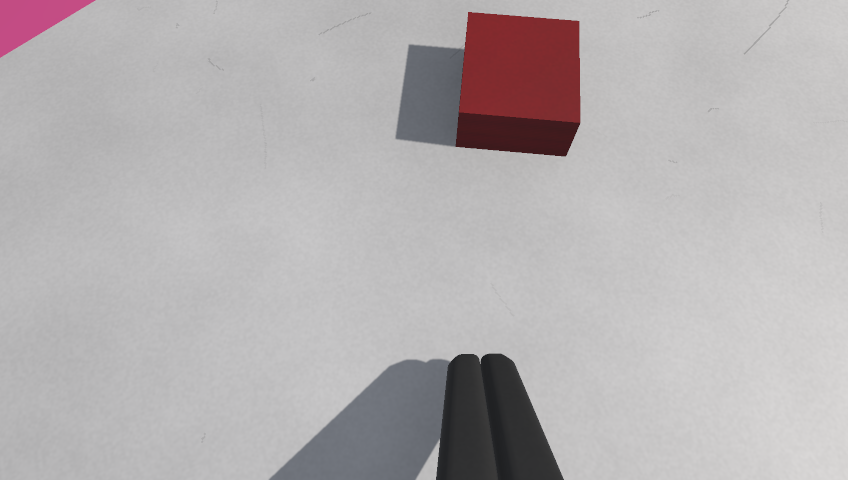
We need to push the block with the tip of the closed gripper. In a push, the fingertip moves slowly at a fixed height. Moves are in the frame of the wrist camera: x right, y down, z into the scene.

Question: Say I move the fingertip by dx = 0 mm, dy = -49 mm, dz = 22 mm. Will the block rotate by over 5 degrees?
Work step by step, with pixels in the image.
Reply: The push goes from [479, 365] to [468, 94].
In the image, it goes mostly up.
The center of mass is at [517, 84].
The push's line passes left of the center of mass.
Pushing up, left of the center of mass, turns it clockwise.
Answer: Yes
